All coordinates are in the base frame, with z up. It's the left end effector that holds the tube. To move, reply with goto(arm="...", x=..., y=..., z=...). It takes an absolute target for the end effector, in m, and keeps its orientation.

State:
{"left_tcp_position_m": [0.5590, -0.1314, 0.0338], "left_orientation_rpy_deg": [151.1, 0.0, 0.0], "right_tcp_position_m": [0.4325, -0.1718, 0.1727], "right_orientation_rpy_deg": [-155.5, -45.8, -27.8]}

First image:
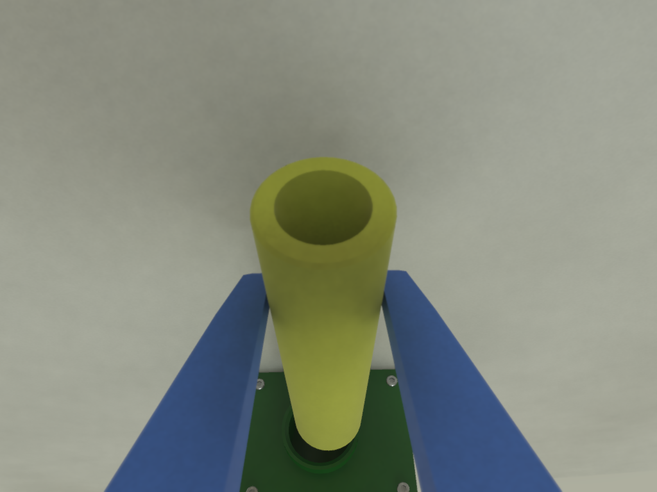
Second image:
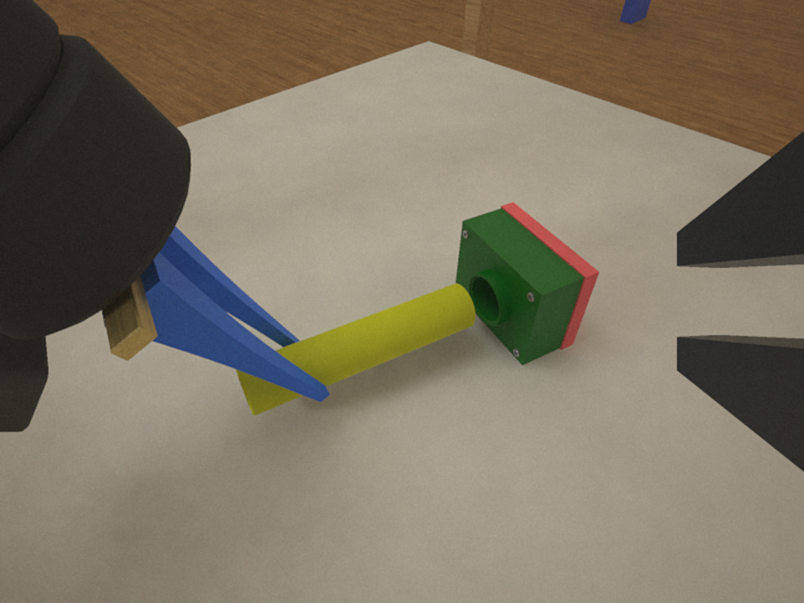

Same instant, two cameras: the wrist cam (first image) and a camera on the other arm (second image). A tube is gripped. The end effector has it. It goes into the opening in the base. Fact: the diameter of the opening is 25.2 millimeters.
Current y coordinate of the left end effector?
-0.1314
